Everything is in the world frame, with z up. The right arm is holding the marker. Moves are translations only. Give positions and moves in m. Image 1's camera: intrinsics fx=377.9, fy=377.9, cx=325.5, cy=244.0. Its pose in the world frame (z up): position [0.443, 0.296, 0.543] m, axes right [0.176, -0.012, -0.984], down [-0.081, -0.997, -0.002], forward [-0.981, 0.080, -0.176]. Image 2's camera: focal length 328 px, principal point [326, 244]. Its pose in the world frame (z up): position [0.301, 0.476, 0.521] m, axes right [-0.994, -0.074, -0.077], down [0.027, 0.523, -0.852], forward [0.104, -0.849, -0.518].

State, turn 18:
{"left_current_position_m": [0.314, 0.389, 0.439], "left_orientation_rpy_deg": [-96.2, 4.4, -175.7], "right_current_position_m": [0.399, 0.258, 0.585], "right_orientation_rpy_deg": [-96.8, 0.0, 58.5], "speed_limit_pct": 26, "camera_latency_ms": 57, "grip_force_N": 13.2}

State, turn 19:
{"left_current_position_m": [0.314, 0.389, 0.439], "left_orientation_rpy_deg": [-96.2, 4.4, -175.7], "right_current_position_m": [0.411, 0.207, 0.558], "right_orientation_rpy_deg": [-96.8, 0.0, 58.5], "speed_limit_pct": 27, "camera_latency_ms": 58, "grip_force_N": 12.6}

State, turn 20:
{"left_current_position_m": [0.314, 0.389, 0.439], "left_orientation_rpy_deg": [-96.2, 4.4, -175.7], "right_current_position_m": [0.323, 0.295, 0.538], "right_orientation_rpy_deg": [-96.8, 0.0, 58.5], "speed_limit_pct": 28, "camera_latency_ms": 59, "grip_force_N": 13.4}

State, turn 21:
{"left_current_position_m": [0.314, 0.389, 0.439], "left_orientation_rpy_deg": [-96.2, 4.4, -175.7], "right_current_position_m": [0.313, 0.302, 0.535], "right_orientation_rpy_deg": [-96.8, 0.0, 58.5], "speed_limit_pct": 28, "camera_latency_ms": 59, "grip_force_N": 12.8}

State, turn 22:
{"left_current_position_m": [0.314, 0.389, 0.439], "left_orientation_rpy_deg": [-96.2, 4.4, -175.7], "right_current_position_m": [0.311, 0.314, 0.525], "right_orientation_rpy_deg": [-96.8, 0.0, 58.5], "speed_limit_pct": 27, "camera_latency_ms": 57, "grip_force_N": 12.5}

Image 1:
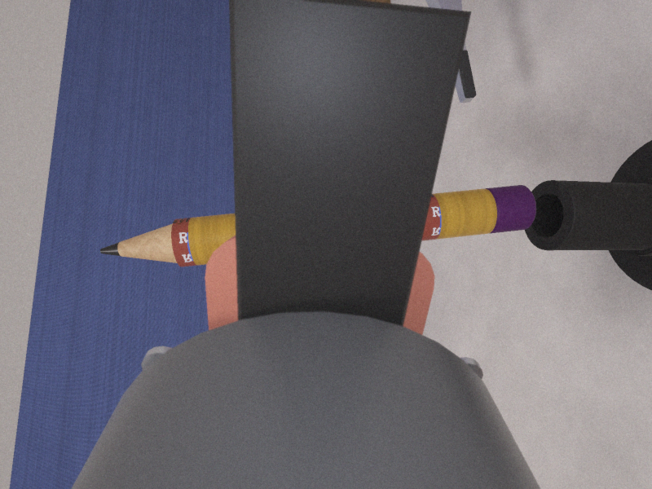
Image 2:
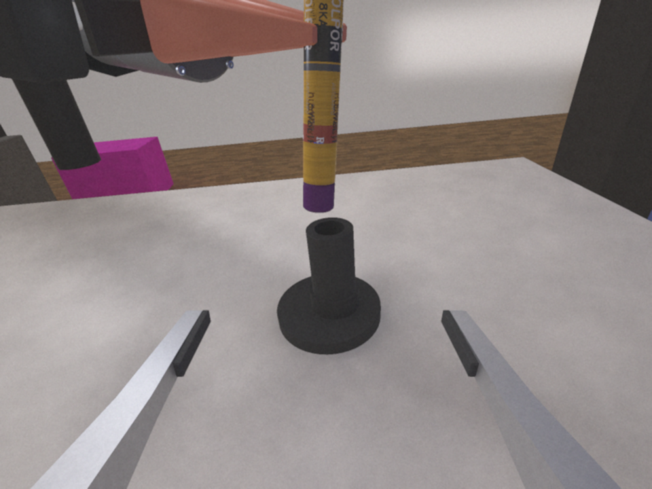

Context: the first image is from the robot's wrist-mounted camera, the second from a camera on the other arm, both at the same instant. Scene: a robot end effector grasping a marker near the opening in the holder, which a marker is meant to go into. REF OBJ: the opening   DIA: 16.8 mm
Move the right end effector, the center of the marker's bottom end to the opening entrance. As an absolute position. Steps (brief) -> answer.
Now at [0.311, 0.314, 0.525]
Move by [-0.005, -0.002, -0.013]
x: 0.311 - 0.005 = 0.306
y: 0.314 - 0.002 = 0.312
z: 0.525 - 0.013 = 0.512
=> [0.306, 0.312, 0.512]
